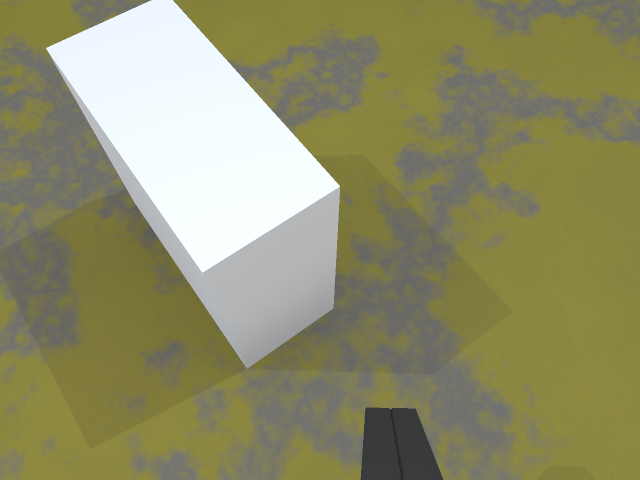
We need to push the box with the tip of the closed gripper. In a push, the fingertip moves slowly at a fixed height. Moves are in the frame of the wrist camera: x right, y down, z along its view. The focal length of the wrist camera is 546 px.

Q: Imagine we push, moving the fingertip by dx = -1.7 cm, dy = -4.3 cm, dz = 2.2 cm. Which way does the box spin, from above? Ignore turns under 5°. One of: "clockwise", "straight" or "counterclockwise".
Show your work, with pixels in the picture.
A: The push goes from (386, 444) to (287, 187).
In the picture, it goes mostly up.
The center of mass is at (210, 196). Projected to the push's height, it's at (189, 136).
The push's line passes right of the center of mass.
Pushing up, right of the center of mass, turns it counterclockwise.
Answer: counterclockwise
